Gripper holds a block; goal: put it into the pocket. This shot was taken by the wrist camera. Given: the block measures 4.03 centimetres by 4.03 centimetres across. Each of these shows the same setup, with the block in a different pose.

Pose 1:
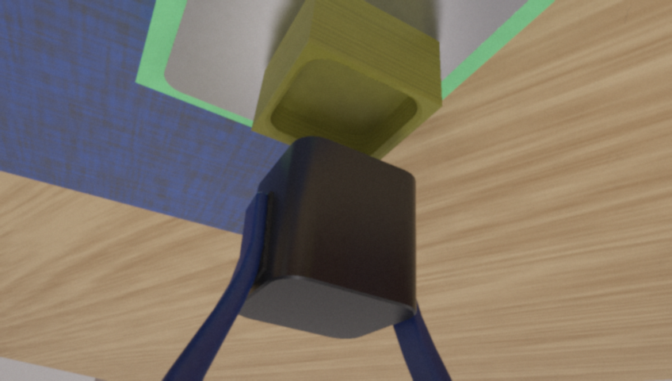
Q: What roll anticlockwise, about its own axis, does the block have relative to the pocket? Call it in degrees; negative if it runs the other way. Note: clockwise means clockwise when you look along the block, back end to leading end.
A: 0
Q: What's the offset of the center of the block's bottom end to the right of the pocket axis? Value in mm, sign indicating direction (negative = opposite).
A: 0
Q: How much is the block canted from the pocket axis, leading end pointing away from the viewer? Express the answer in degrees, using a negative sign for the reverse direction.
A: 0
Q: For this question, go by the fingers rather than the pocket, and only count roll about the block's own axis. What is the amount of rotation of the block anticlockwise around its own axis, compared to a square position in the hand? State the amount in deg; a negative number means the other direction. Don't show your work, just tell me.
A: 0

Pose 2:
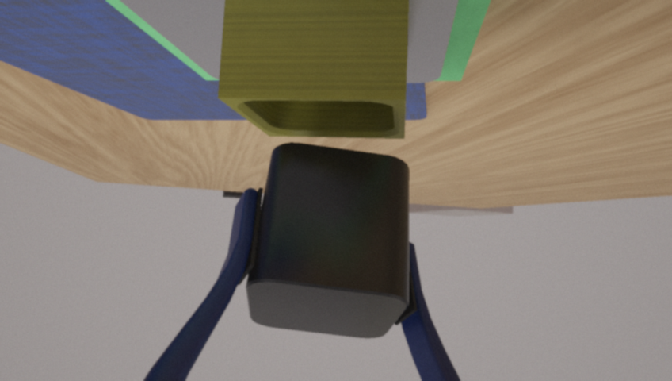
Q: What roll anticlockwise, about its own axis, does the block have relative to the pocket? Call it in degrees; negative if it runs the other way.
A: -13
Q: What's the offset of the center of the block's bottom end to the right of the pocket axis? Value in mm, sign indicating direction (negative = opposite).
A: 5
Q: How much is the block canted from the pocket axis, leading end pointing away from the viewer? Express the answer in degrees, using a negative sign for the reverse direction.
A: 26
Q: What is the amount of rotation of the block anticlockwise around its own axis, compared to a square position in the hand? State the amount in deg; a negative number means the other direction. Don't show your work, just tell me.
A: 22

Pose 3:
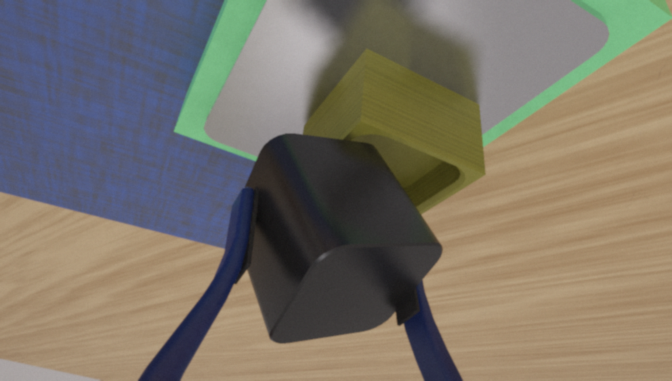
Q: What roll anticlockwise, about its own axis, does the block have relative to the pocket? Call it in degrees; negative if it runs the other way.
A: 0
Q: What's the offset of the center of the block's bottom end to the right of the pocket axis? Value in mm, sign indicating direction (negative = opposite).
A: -26
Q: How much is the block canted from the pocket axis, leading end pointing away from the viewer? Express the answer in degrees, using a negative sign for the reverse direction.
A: 12
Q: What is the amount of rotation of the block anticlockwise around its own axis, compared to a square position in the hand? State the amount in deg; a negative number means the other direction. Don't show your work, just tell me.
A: 4

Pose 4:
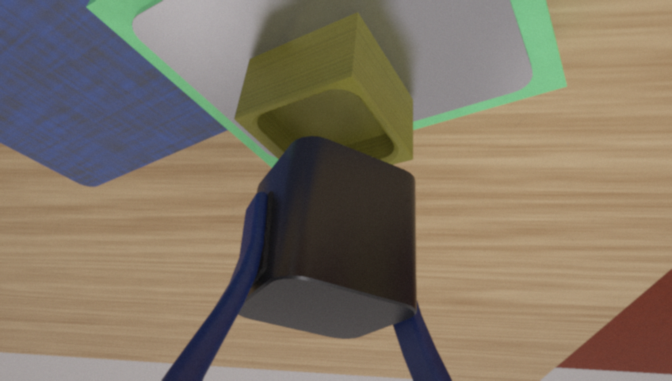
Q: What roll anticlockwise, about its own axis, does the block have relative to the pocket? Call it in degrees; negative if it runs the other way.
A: 31
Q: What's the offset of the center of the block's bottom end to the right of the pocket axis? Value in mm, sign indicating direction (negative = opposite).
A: 4
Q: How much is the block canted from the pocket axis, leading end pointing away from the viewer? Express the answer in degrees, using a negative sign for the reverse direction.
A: 0
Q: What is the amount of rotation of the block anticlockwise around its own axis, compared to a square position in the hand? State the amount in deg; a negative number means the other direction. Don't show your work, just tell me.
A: 0

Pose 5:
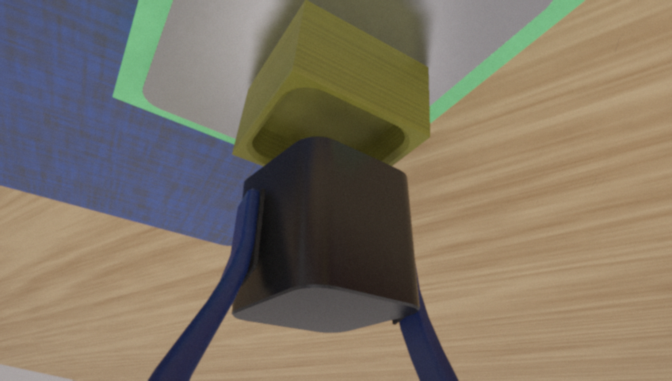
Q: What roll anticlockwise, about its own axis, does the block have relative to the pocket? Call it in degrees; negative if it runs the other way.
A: -9
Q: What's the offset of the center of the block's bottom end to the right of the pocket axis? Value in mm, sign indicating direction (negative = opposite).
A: 1
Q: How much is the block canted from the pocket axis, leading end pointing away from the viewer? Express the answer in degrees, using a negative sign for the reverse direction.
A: -3
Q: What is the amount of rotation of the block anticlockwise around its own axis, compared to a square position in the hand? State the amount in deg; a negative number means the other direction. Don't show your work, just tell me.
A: -11

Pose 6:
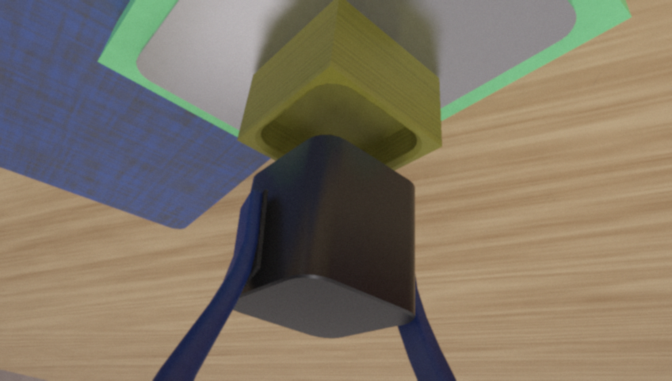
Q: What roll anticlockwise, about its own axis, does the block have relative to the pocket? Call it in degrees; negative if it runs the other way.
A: 0
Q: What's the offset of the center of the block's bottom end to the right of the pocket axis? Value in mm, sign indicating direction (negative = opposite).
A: 0
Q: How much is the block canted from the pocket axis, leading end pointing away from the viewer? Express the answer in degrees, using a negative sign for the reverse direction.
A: 0
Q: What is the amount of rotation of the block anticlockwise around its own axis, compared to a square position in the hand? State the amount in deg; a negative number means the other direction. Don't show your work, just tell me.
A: -13

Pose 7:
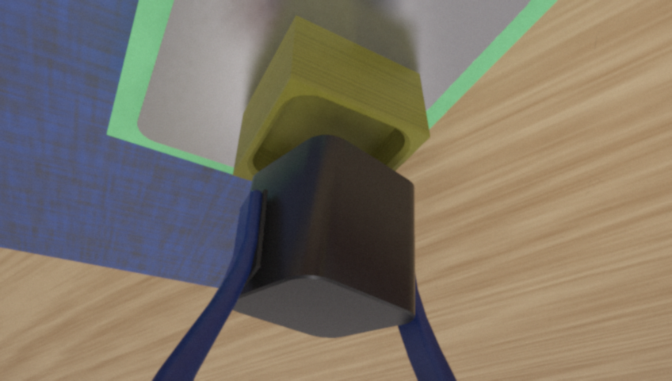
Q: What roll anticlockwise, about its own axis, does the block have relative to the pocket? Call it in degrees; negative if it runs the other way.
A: -13
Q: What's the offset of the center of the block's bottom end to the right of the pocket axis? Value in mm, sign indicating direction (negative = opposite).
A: 2
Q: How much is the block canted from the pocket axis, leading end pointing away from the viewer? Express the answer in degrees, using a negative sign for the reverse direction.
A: -6
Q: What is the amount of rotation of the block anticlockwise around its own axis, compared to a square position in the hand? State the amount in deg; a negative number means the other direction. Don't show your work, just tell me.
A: -13

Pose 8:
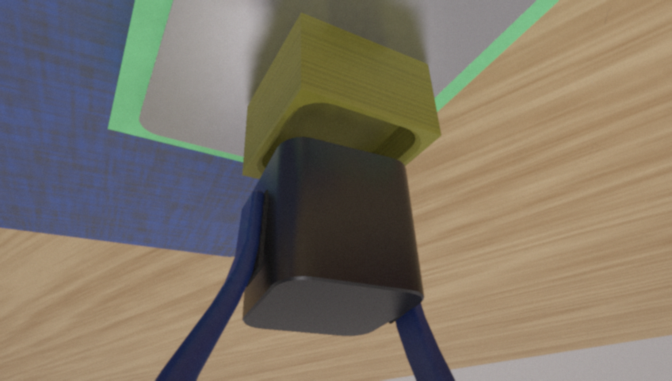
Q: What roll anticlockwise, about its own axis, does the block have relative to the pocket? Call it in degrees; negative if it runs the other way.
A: 4
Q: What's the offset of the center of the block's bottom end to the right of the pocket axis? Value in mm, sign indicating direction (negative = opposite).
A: -4
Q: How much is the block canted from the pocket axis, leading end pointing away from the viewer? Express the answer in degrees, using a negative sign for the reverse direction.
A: 2
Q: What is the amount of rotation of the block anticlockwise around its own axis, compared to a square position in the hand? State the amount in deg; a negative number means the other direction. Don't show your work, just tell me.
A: 4
